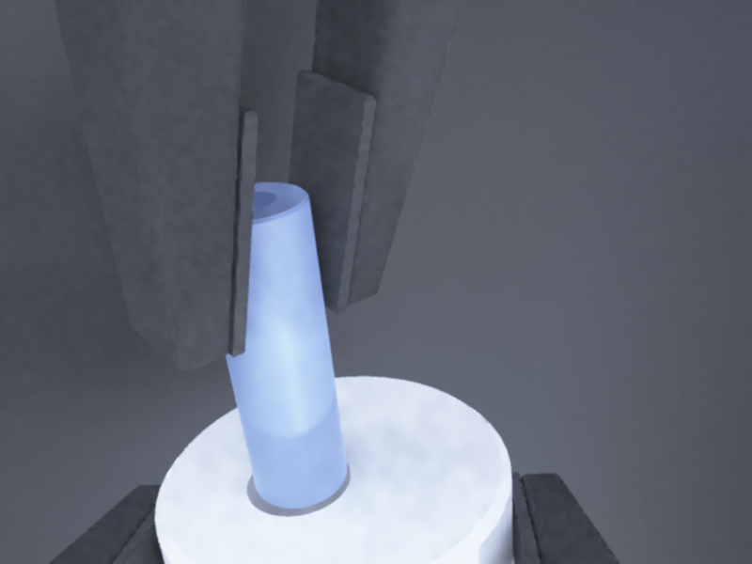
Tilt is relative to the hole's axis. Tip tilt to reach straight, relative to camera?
5° toward the camera.
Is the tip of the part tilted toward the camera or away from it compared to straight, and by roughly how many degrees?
Away from the camera, 5°
